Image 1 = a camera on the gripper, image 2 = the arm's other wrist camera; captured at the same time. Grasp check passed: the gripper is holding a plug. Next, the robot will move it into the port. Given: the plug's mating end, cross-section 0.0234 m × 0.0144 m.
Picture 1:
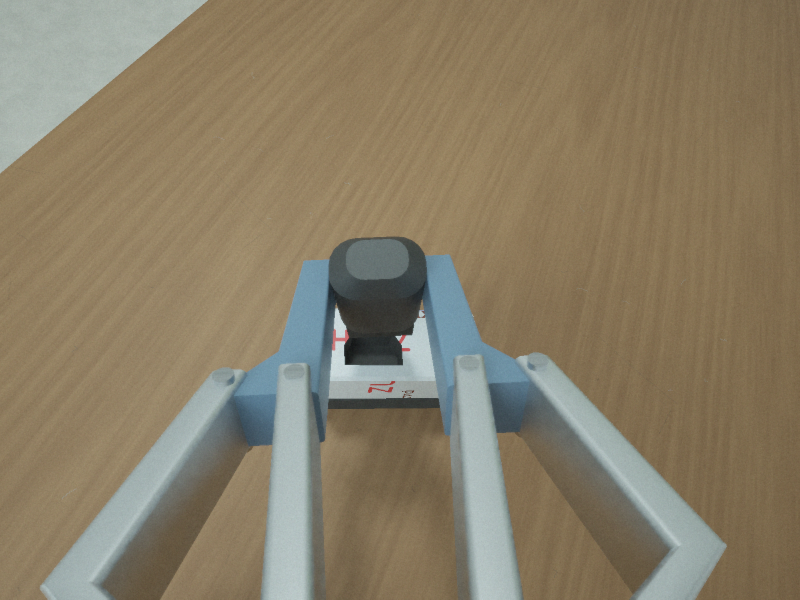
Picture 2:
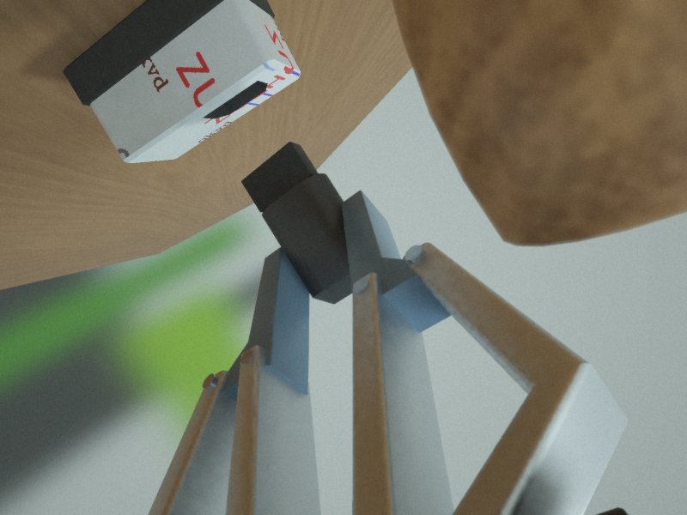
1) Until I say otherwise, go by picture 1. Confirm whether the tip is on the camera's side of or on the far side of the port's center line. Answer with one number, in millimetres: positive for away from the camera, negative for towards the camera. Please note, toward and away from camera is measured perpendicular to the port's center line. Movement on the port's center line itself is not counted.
1

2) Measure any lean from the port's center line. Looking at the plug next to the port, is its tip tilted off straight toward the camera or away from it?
Its tip is tilted off away from the camera.

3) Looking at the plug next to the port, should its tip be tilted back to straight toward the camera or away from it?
Its tip should be tilted back toward the camera.
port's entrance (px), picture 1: (373, 348)
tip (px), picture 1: (379, 318)
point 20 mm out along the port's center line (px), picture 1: (378, 326)
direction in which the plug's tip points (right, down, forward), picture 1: [-0.02, 0.32, 0.95]
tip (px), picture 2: (274, 163)
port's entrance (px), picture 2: (238, 101)
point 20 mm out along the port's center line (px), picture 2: (266, 152)
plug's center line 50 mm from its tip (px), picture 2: (347, 279)
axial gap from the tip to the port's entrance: 24 mm
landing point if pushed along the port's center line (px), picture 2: (240, 101)
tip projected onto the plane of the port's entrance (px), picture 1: (373, 345)
